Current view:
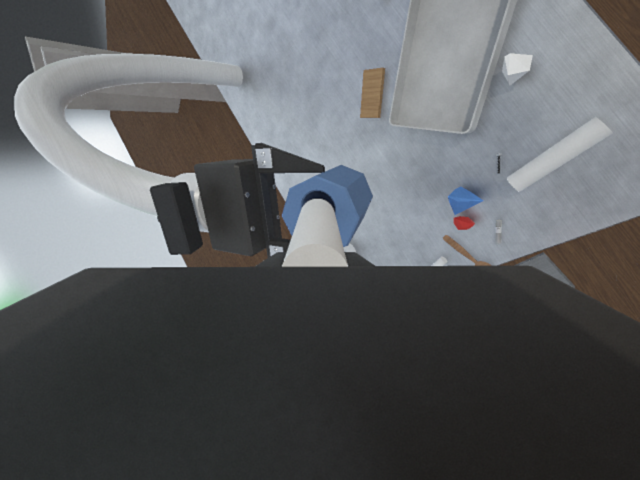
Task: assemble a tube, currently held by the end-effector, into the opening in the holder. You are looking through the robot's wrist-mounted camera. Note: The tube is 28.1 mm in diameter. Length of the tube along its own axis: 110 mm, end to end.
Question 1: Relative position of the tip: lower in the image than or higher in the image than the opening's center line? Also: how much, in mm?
lower, 4.4 mm
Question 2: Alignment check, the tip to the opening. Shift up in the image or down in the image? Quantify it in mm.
up, 4.4 mm
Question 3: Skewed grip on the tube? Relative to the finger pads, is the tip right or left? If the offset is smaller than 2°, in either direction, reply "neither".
neither
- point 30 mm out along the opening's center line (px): (304, 218)
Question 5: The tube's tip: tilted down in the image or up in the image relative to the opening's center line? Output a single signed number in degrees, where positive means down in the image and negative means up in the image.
4
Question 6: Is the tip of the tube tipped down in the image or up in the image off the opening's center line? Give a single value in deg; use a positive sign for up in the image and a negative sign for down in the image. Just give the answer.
-4
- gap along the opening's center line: 6.5 mm
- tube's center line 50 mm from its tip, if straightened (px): (292, 237)
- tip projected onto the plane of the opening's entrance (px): (320, 213)
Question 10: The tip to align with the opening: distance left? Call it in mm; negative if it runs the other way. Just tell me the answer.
1.9
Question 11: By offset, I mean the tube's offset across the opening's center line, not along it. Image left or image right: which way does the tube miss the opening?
Image right
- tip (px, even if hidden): (317, 215)
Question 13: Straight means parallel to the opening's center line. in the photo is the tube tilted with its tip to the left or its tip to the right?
left
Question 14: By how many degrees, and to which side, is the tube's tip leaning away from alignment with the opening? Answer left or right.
18 degrees, left
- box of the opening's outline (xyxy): [301, 191, 334, 224]
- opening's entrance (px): (317, 208)
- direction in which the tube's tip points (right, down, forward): [0.00, -0.31, 0.95]
